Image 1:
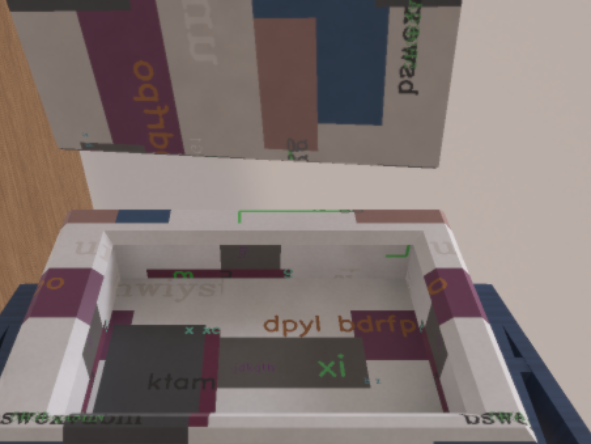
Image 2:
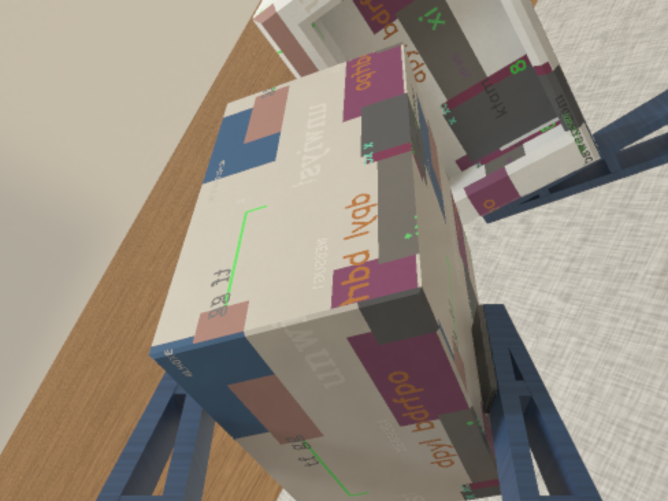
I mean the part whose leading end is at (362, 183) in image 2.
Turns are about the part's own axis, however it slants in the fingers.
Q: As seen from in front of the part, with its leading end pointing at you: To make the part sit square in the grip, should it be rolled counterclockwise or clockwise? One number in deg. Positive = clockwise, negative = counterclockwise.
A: -21

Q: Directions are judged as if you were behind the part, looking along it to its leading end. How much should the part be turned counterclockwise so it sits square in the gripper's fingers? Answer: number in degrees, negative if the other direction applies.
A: -21
